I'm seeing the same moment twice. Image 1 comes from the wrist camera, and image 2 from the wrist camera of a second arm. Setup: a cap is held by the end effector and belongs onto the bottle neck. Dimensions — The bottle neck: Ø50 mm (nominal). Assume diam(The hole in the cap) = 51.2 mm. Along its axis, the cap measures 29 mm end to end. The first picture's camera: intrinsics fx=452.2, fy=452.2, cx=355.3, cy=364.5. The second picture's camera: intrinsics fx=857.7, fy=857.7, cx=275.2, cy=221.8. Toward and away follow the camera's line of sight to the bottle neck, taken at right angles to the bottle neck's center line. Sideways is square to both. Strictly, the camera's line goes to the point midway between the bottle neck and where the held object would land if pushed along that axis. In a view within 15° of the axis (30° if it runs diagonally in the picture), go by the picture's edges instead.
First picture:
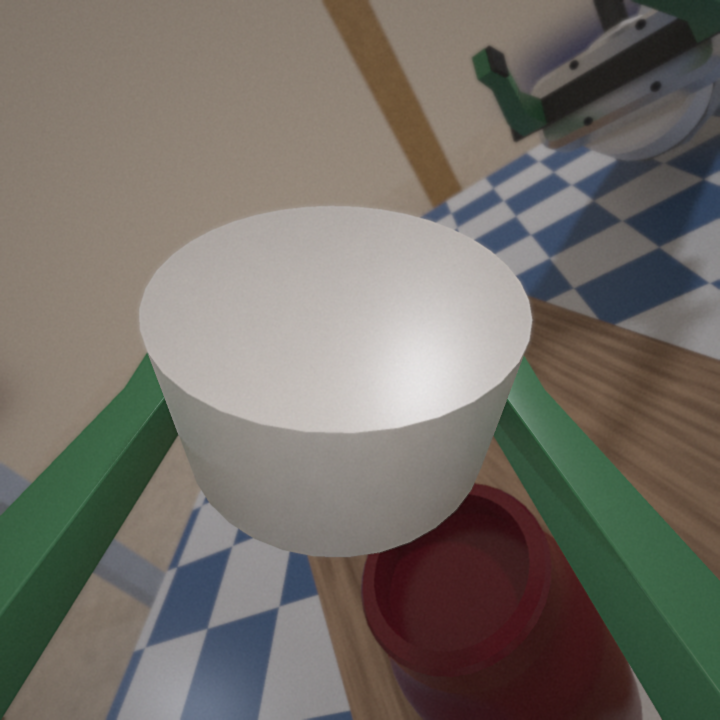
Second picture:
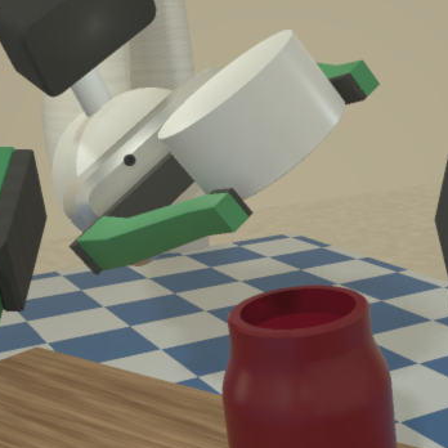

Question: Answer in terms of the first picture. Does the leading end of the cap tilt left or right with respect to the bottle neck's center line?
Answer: left

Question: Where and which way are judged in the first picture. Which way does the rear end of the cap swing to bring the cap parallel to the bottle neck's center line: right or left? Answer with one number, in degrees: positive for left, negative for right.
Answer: 22.8

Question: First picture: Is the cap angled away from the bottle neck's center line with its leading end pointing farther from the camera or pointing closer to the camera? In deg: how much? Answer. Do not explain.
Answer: farther, 22.8°

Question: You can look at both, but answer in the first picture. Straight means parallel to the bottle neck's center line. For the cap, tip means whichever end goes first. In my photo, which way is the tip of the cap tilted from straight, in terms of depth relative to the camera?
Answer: Away from the camera

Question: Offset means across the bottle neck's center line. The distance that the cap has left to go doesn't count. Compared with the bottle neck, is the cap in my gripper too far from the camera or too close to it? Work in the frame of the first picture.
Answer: It's too close to the camera.
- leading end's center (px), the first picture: (338, 414)
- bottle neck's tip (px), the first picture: (446, 562)
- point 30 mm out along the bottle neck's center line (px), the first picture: (394, 490)
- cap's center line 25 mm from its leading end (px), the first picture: (338, 308)
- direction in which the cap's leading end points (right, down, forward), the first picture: [-0.03, 0.73, 0.68]
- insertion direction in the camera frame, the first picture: [0.48, 0.74, 0.48]
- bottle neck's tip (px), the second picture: (297, 307)
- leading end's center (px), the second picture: (277, 151)
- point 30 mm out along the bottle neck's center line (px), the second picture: (288, 224)
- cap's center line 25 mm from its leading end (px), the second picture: (231, 93)
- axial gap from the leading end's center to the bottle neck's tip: 55.4 mm
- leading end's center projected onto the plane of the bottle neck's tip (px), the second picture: (294, 307)
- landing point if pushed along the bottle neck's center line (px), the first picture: (448, 566)

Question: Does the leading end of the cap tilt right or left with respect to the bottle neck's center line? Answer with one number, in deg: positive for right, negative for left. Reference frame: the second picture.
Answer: 31.0

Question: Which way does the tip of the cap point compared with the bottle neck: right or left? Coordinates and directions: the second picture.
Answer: Right

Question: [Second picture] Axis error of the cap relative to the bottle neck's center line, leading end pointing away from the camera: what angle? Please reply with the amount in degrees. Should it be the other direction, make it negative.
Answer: 7.8

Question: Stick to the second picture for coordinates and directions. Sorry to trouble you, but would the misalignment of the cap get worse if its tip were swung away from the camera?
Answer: Yes
